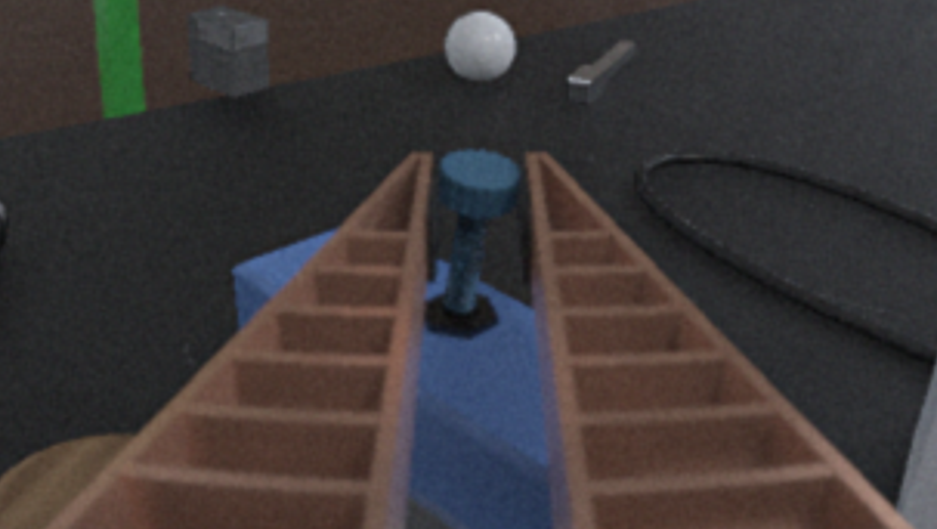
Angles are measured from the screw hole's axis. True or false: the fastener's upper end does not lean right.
false
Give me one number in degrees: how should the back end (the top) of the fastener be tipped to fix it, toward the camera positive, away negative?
-4°
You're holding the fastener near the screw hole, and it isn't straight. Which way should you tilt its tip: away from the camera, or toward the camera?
toward
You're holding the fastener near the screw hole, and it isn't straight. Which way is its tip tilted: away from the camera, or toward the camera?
away
